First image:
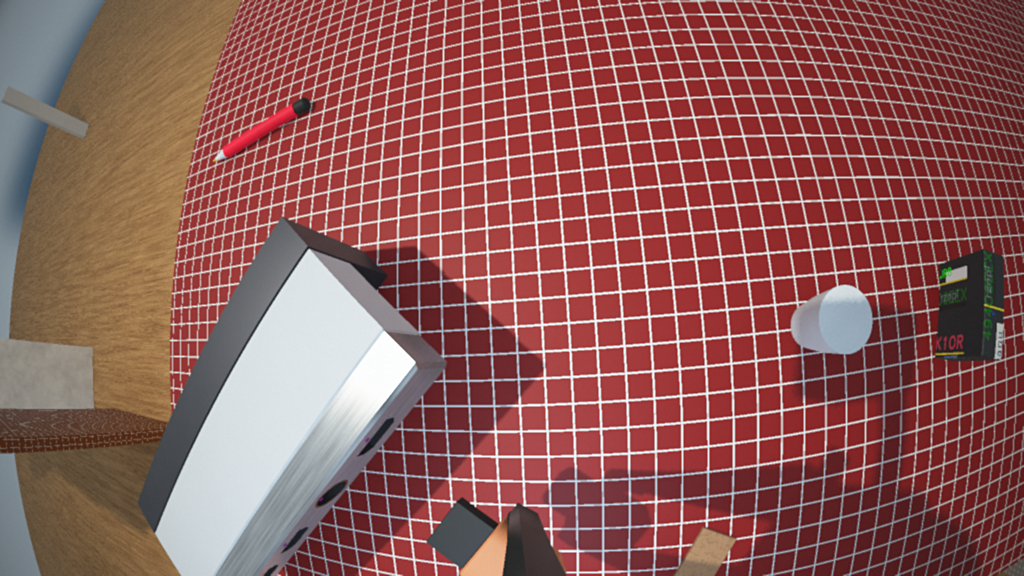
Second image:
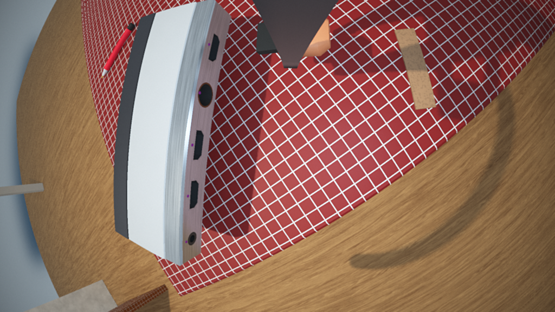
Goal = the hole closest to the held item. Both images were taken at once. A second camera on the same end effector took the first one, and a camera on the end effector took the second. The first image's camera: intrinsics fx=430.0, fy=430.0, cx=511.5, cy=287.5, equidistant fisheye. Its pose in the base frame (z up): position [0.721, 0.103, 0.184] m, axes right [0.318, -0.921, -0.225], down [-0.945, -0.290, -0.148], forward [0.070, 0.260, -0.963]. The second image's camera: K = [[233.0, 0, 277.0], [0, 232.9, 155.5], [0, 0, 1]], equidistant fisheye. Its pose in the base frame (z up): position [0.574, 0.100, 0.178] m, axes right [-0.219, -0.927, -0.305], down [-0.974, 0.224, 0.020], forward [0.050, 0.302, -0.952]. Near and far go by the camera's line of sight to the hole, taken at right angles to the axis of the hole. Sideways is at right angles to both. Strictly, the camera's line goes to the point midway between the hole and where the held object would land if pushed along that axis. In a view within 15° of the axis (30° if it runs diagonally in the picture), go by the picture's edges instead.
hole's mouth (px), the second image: (214, 48)

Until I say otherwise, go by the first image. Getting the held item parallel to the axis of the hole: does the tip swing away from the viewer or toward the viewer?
toward

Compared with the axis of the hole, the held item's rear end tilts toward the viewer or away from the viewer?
toward
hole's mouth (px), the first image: (377, 436)
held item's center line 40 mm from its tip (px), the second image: (325, 33)

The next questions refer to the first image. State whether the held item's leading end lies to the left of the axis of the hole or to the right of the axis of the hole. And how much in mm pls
left, 3 mm

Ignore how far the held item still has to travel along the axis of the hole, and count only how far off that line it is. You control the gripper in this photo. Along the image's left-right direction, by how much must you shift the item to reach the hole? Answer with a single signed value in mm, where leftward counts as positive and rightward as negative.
-3 mm
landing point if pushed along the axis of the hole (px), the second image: (208, 43)
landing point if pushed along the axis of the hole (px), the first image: (367, 439)
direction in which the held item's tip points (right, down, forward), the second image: [-0.95, -0.04, 0.31]

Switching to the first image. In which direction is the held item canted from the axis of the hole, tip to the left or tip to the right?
left

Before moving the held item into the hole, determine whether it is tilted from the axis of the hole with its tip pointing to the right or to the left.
left
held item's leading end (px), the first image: (445, 518)

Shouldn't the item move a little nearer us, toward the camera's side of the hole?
No

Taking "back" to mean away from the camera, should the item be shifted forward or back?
back
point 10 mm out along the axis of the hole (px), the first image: (396, 456)
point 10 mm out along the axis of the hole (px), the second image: (226, 47)
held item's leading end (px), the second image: (259, 40)
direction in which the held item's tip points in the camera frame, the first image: [-0.81, -0.53, 0.27]

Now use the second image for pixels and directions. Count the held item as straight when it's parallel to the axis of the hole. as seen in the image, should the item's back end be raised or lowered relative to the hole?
it should be lowered.

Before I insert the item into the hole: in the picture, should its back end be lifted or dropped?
Dropped
